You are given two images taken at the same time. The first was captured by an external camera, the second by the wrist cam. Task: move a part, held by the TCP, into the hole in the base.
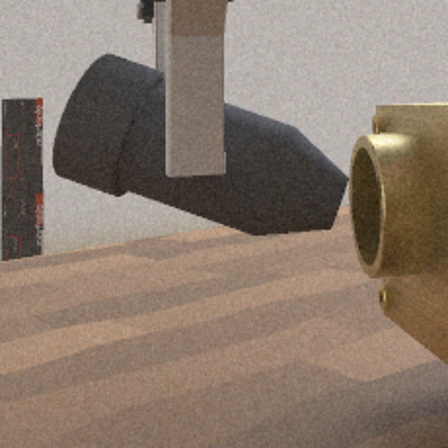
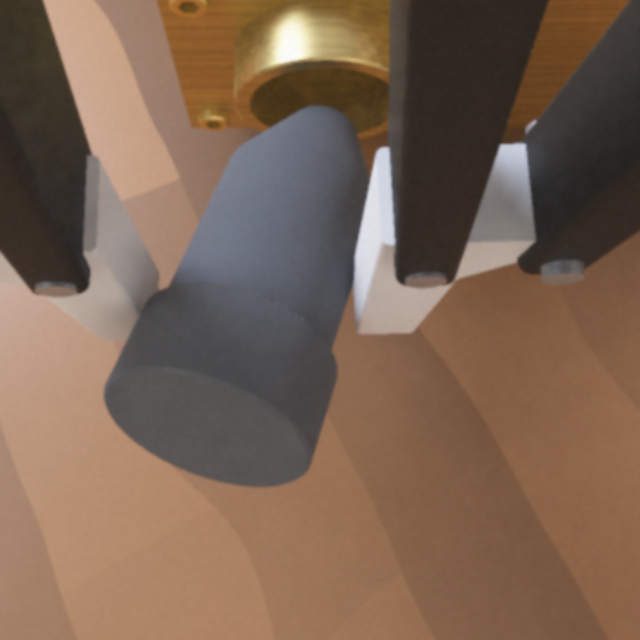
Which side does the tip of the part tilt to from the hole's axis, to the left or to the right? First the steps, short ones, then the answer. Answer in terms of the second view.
Tip at (324, 133)
50 mm back along its center line: (234, 360)
If it were straight, that would be at (326, 414)
The difference has a component of 86.2 px to the left
At about 6.53 px/mm, that's 86.2 / 6.53 = 13.2 mm
Its tail end leans asin(13.2 / 50) = 15° that way, so its tip points to the right
So: Right
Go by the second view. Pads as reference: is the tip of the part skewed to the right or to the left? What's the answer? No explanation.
Right
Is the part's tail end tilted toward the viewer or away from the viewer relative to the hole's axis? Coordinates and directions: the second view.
Toward
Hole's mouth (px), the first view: (365, 205)
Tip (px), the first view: (340, 203)
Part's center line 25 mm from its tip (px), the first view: (237, 167)
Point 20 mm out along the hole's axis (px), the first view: (278, 212)
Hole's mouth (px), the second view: (323, 105)
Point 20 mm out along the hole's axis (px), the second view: (324, 209)
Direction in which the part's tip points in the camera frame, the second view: [0.28, -0.76, 0.58]
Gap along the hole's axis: 5.9 mm
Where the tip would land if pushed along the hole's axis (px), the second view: (323, 103)
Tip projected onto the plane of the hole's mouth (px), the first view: (364, 201)
